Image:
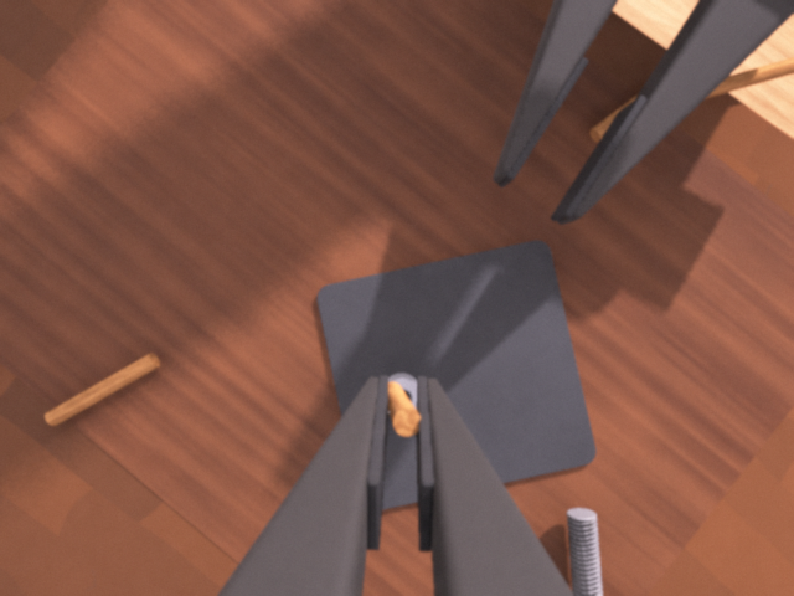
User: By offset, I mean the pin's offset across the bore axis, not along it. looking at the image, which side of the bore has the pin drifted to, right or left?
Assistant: left

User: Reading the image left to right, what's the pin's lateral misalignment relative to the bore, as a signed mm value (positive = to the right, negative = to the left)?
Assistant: -3 mm

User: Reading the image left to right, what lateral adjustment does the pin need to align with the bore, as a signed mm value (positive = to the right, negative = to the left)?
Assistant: +3 mm

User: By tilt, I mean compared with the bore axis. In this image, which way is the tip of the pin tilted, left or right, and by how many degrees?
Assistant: Left, 4 degrees

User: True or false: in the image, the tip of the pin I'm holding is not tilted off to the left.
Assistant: False

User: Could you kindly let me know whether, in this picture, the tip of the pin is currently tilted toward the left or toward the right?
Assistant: The tip is tilted toward the left.

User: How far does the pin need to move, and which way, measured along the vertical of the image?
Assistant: 6 mm toward the bottom
